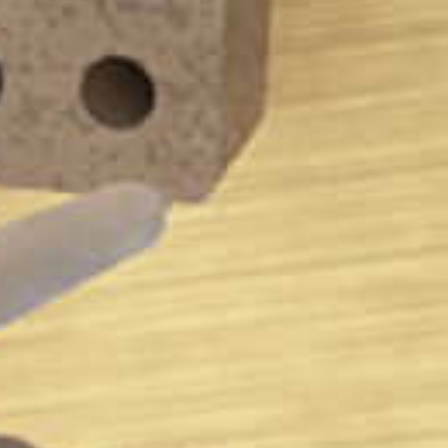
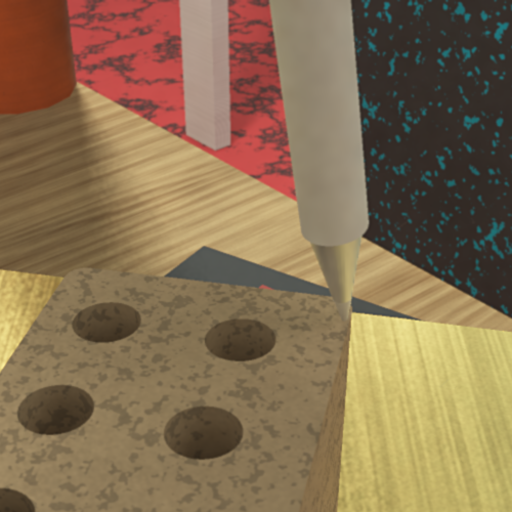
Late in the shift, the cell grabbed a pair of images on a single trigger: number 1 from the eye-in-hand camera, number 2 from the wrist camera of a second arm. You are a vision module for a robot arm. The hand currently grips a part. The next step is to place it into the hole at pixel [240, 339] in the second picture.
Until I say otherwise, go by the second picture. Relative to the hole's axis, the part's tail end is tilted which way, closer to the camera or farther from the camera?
closer
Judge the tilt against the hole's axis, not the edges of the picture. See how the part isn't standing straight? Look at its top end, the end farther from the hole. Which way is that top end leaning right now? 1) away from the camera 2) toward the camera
2
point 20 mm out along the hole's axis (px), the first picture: (72, 127)
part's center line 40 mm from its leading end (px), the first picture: (47, 254)
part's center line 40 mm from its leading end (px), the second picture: (314, 46)
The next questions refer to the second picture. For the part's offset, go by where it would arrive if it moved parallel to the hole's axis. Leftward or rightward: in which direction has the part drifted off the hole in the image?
Rightward
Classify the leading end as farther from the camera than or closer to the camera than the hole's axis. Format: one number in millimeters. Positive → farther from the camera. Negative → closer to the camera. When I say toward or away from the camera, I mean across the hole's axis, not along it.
5.0
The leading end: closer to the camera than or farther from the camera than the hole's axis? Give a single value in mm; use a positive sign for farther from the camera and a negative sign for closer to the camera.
5.0
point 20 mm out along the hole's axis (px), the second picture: (238, 209)
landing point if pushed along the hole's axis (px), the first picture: (171, 197)
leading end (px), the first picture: (171, 198)
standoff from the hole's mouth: 0.2 mm
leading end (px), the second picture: (344, 319)
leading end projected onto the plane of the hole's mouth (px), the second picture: (344, 320)
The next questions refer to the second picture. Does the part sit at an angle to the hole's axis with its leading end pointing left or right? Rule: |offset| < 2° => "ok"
right
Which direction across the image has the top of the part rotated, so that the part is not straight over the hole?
Left
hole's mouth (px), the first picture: (117, 92)
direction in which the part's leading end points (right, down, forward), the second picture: [0.18, 0.71, 0.68]
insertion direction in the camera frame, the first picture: [0.02, -0.23, 0.97]
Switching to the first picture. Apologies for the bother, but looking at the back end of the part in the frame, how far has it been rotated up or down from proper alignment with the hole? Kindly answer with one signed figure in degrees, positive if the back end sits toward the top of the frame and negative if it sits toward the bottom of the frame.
+8°
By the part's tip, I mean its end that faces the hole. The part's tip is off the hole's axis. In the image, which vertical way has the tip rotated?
Down
